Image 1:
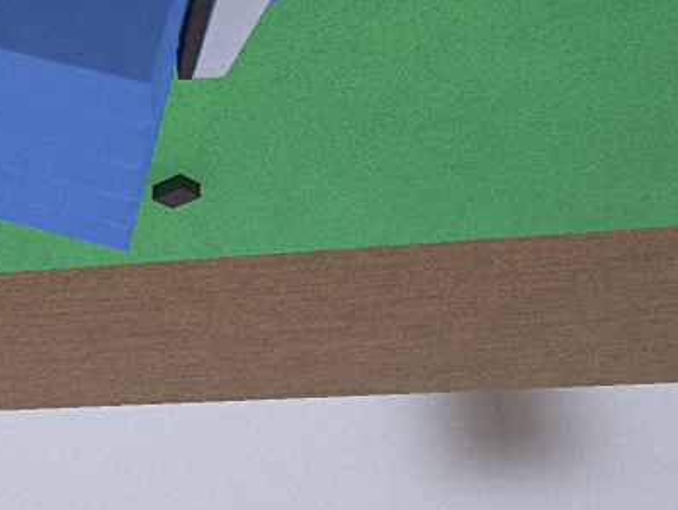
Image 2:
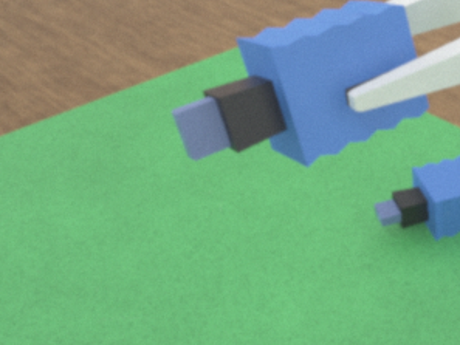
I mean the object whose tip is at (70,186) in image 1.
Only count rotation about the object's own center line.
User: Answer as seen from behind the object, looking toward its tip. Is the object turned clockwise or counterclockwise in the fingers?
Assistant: clockwise
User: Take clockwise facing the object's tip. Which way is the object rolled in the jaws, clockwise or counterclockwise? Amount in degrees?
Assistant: counterclockwise, 15°
